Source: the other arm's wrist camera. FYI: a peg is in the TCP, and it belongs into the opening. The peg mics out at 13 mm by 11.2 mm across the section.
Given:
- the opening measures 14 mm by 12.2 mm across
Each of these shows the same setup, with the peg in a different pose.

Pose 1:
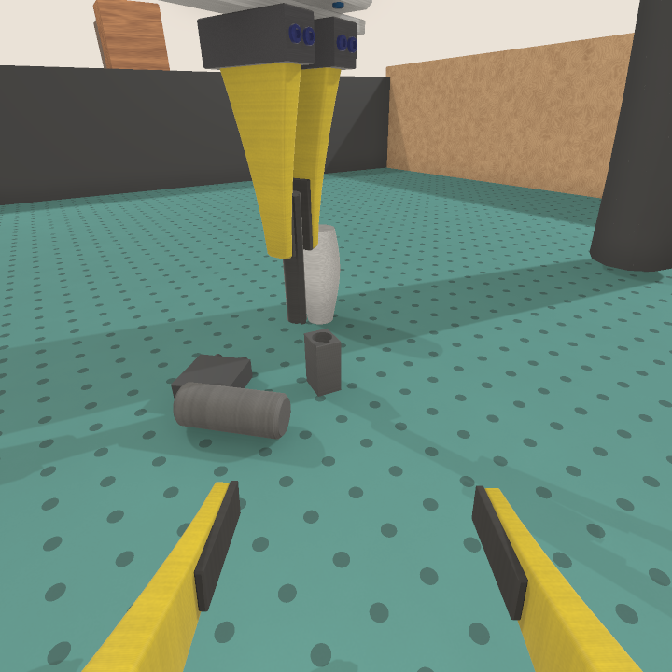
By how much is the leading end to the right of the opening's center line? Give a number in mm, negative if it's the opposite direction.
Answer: -13.9

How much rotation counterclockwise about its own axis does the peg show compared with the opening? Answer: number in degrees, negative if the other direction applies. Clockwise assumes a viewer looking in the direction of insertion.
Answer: +11

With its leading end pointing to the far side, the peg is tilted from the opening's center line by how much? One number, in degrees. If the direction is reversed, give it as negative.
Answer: +4

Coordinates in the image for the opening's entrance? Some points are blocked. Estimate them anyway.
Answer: [322, 337]

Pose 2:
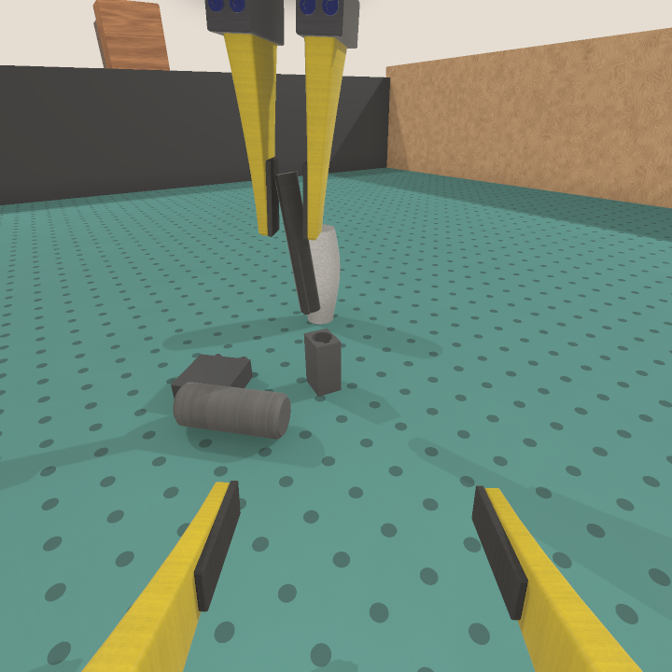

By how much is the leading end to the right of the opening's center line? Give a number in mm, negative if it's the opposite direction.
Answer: -5.8

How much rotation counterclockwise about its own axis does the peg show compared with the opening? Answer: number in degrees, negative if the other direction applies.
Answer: -40

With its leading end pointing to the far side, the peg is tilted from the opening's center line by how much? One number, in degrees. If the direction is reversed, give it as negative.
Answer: -4

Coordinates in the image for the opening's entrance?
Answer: [322, 337]

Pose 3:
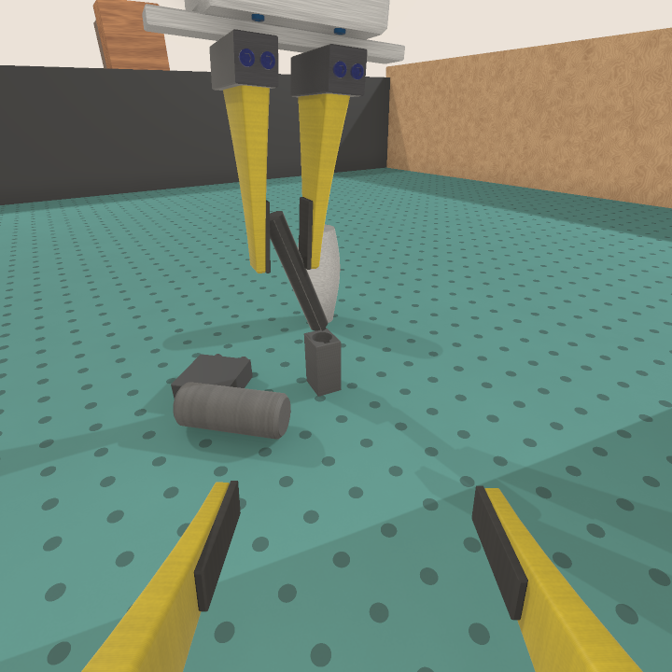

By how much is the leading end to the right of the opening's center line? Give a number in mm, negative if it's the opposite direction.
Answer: -1.4

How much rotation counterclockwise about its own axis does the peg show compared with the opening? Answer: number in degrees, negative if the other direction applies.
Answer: 0

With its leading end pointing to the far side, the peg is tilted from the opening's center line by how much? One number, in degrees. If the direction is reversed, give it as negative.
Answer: +9

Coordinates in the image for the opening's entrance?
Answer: [322, 337]

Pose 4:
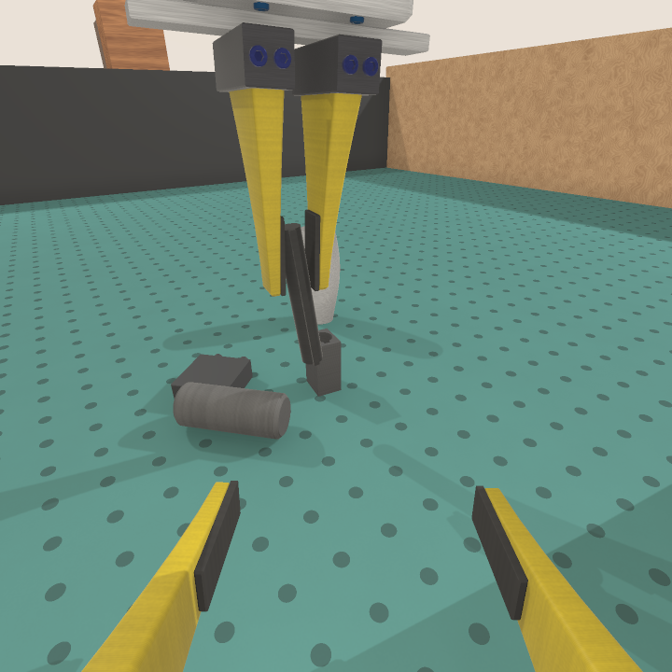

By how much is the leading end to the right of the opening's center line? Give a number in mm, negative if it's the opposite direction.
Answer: -5.8

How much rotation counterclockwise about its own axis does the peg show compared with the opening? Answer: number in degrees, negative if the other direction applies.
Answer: -4

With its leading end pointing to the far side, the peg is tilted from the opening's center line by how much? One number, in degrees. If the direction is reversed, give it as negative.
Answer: +1

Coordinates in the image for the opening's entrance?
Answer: [322, 337]

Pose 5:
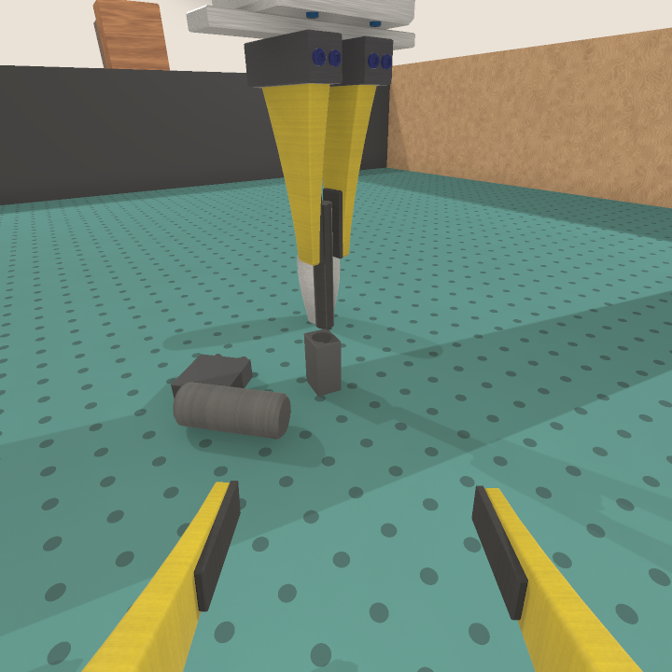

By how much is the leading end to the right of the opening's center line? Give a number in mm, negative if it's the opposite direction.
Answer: +1.9

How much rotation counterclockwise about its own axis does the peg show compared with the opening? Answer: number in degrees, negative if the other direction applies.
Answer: -2

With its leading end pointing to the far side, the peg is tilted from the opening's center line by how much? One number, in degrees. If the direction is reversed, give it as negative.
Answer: 0

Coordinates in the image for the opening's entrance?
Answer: [322, 337]

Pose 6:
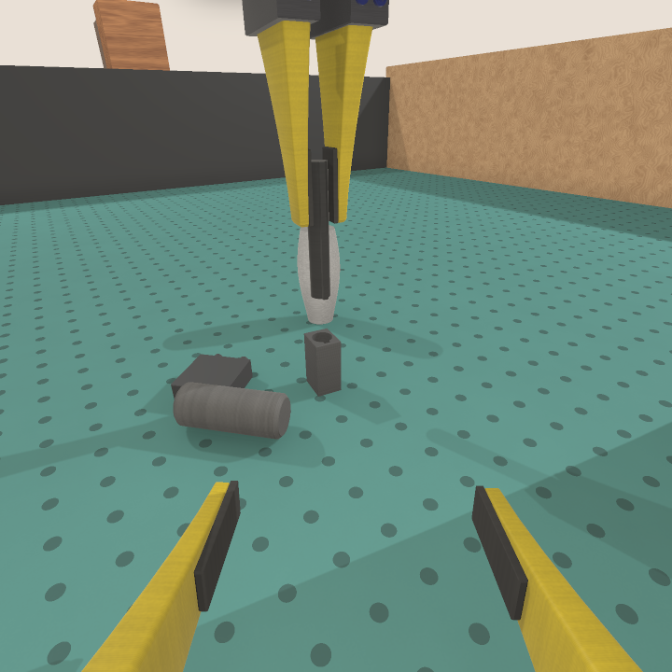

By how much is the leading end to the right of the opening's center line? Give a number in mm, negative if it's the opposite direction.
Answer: 0.0

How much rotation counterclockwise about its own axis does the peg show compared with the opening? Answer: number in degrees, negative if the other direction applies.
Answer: 0

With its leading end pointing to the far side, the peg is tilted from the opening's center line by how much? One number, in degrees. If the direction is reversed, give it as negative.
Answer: 0

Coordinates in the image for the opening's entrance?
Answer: [322, 337]

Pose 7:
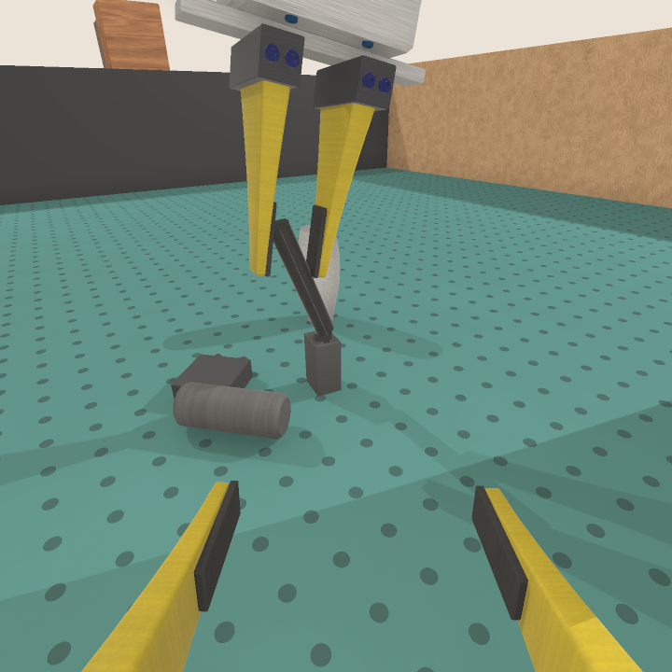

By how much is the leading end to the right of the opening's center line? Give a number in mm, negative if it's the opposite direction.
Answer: +1.8

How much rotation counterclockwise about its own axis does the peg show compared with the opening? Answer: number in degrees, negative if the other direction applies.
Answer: +1

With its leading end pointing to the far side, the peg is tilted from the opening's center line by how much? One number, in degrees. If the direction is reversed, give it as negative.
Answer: +13

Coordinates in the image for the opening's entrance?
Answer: [322, 337]

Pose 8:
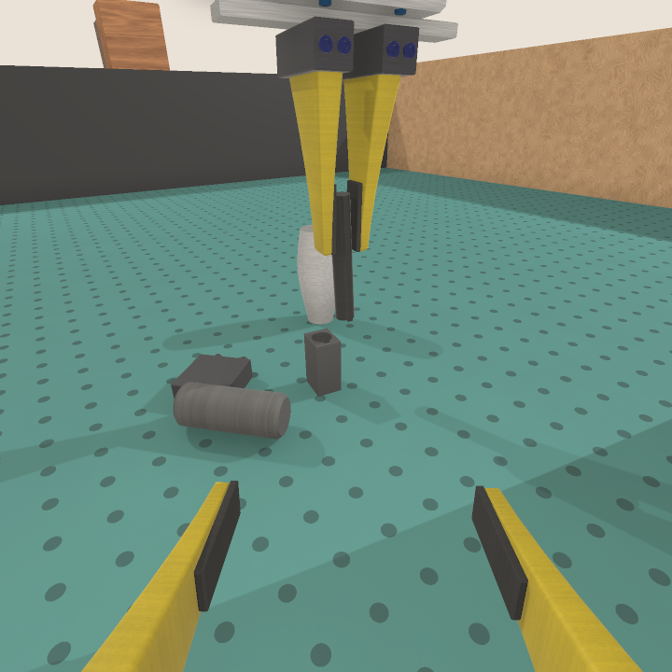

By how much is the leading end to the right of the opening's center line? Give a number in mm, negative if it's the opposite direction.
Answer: +13.8

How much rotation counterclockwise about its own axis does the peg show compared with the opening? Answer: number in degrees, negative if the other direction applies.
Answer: 0

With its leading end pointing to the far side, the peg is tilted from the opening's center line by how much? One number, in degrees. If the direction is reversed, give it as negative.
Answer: +1

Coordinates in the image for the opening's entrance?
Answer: [322, 337]
